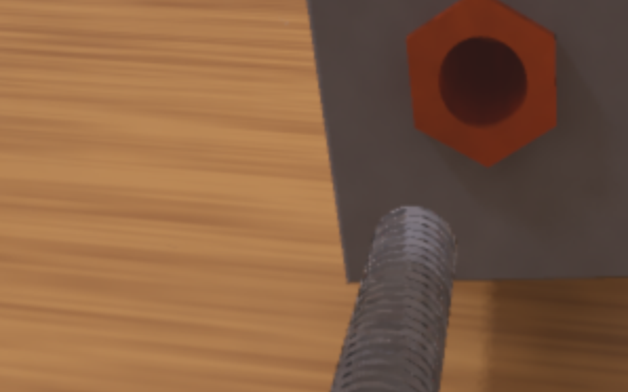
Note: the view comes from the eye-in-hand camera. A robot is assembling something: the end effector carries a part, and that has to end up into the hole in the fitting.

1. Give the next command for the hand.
Move the part 0.46 cm right and 1.60 cm to the near side. Then guide it straight in.

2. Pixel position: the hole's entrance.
[483, 83]

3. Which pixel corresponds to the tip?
[415, 245]

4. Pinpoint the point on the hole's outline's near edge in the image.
[491, 37]

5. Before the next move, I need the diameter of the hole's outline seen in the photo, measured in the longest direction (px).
94 px

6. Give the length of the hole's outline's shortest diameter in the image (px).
88 px

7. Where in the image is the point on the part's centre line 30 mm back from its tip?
[389, 374]

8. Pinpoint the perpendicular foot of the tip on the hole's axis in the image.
[479, 117]

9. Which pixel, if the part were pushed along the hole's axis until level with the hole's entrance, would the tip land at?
[423, 204]

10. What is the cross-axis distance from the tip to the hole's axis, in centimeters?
1.66 cm
